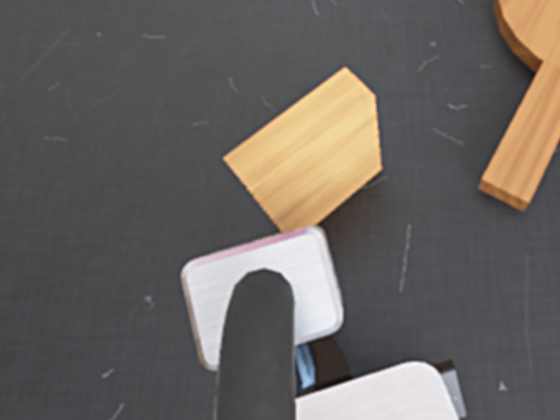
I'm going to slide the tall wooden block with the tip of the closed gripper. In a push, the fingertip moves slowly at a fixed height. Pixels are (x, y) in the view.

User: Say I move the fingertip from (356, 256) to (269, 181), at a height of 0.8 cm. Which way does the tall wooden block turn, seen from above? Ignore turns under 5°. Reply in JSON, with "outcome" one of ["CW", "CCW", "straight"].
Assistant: {"outcome": "CW"}
